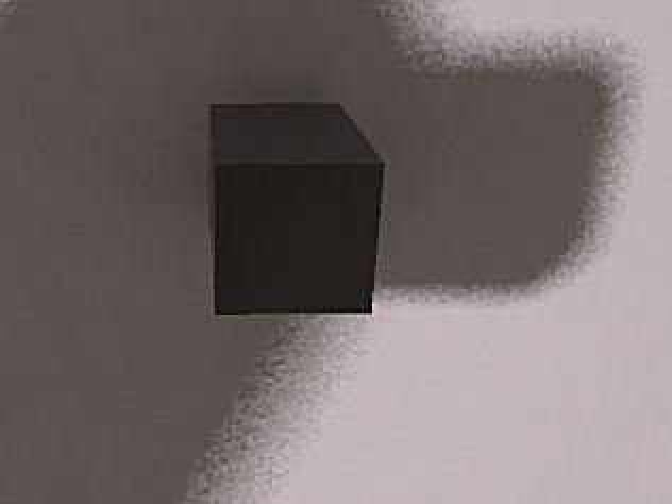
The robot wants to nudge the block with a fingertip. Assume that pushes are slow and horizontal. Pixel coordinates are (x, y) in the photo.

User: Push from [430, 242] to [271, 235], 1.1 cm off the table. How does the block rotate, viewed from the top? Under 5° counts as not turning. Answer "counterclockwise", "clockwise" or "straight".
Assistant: clockwise
